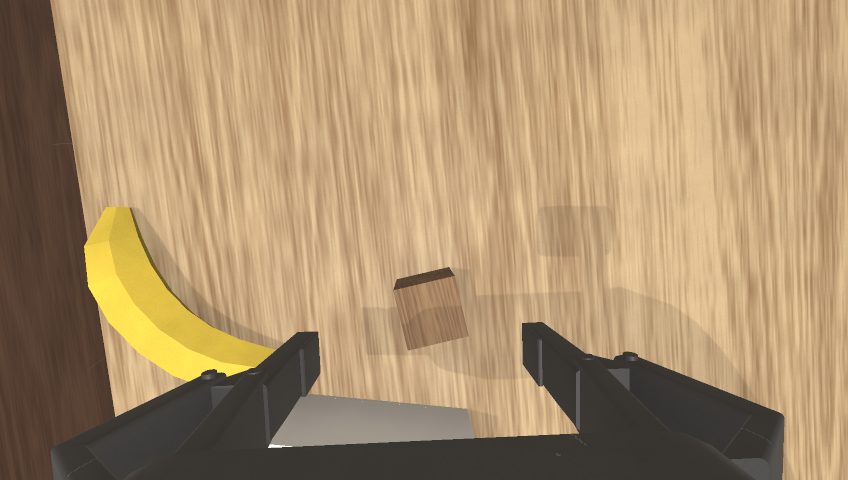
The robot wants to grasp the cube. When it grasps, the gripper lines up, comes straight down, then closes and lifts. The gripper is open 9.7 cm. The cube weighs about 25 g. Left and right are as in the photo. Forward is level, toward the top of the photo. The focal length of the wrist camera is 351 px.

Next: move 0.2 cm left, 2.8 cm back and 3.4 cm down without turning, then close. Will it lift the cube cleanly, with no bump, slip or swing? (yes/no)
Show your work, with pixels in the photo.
Open fingertips: (333, 376) and (500, 369)
Their height above the table: 2.6 cm
Way in: clear.
Between the pads: nothing. They close 0.7 cm to the side of it.
Answer: no

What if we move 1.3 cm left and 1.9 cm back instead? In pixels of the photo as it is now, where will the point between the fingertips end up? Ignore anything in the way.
(393, 387)

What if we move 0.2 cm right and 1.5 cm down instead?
(425, 337)
